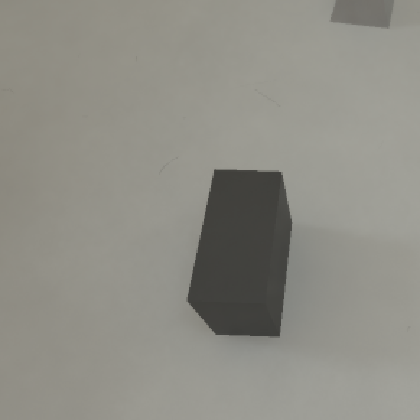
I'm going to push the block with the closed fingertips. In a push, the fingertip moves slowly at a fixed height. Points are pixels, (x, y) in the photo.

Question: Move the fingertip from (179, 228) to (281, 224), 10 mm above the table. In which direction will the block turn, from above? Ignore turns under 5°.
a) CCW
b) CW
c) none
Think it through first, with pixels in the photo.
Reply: In the photo, it goes mostly right.
The center of mass is at (247, 255). Projected to the push's height, it's at (251, 265).
The push's line passes above the center of mass.
Pushing right, above the center of mass, turns it clockwise.
Answer: b
